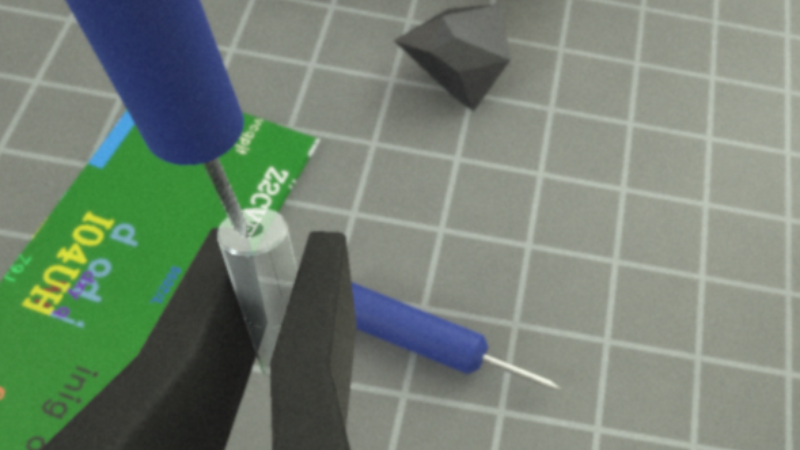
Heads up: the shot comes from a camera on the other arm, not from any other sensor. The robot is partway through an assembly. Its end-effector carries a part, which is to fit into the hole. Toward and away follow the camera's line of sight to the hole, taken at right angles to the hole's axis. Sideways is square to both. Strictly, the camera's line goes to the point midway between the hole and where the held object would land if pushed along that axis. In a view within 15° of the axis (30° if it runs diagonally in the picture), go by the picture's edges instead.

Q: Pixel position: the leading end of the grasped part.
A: (245, 236)
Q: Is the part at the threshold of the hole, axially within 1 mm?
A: Yes
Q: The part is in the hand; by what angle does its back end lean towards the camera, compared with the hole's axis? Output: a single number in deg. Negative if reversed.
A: +12
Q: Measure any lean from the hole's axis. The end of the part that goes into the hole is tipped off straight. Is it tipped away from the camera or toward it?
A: away
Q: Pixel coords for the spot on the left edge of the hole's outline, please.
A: (240, 232)
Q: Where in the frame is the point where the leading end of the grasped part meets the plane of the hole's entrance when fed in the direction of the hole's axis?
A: (246, 240)
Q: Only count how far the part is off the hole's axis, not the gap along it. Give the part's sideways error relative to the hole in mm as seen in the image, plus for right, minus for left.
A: -1 mm
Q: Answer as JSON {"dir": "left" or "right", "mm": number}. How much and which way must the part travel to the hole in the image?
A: {"dir": "right", "mm": 1}
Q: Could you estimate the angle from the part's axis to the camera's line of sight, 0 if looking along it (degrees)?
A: 35
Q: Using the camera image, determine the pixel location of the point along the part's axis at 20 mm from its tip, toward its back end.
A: (199, 137)
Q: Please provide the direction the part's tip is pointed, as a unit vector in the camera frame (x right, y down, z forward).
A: [-0.05, 0.45, 0.89]
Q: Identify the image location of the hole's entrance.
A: (251, 229)
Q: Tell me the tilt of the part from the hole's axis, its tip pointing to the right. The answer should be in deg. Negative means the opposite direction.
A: +5
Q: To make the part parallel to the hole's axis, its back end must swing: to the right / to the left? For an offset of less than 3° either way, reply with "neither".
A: Right
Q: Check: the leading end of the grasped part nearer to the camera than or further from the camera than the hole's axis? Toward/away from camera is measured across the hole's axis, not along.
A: Nearer
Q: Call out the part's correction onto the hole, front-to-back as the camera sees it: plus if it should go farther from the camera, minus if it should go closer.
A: +2 mm
